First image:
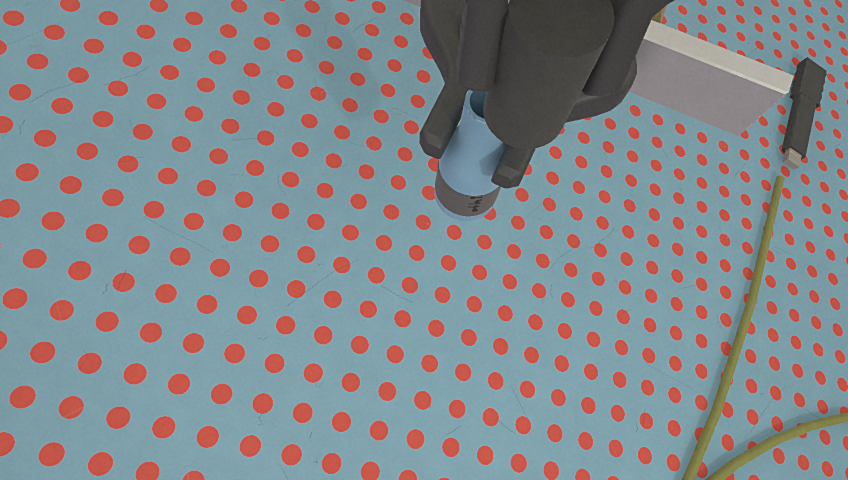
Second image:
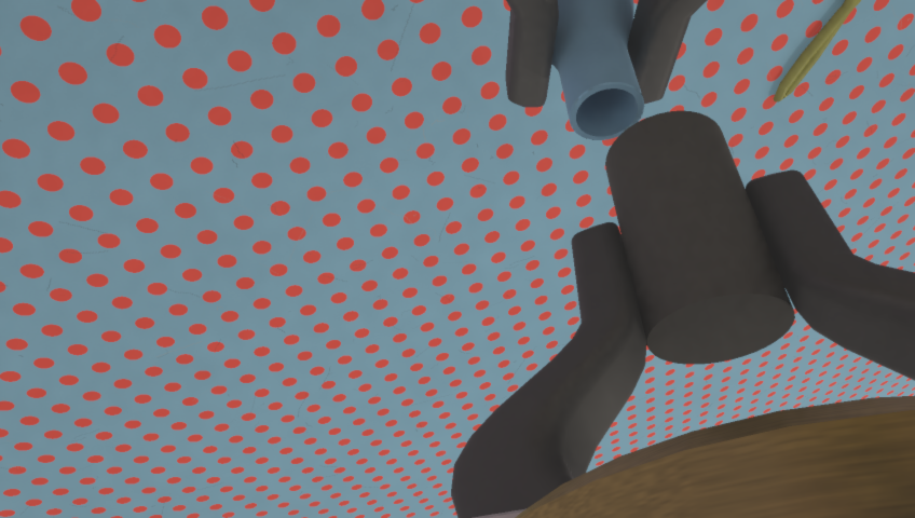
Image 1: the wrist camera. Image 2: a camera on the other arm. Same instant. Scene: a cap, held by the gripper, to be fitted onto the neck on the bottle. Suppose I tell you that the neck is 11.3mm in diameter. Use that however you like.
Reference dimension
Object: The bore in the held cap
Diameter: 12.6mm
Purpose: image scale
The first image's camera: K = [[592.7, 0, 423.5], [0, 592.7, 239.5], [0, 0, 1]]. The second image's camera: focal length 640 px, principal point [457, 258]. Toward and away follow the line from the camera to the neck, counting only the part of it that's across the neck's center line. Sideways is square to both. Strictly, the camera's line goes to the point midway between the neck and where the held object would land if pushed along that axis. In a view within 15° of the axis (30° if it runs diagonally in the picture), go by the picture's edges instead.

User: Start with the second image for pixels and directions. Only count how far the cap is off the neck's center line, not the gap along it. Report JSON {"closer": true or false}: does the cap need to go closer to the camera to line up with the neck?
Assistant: {"closer": true}

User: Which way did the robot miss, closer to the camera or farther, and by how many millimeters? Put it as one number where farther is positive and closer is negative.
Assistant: +6.2 mm

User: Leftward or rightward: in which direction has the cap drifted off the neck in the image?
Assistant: Rightward
